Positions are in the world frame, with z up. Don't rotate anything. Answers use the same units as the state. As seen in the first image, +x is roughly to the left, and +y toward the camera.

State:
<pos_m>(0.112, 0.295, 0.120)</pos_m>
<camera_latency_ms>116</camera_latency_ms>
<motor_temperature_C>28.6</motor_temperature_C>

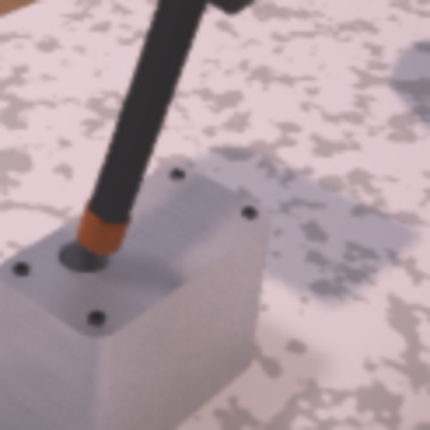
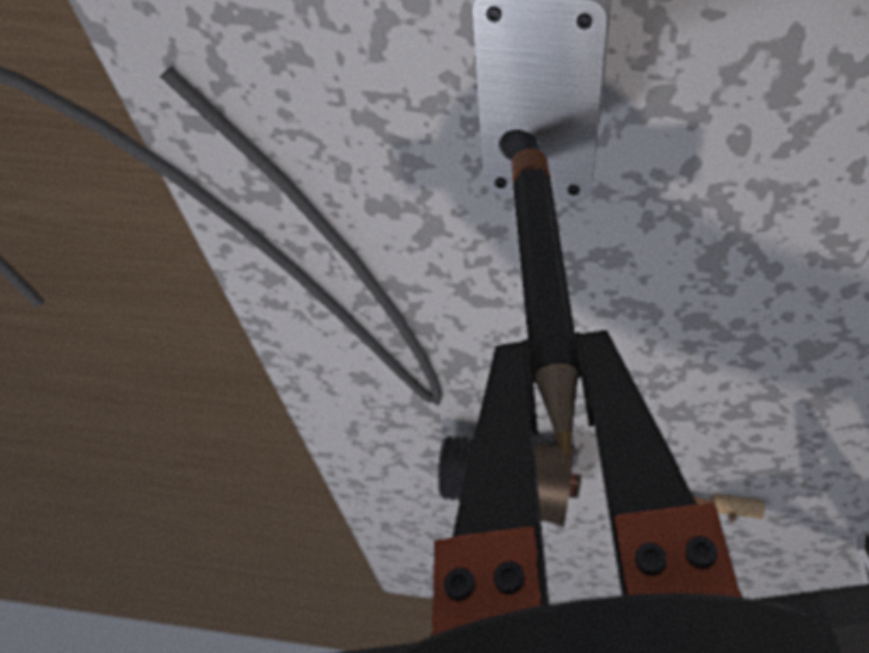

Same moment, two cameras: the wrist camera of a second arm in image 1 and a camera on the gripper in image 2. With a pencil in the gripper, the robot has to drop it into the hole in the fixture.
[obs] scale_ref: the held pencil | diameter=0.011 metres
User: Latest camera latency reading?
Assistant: 116 ms
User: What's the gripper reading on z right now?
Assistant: 0.120
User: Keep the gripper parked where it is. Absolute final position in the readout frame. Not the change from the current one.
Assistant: (0.112, 0.295, 0.120)
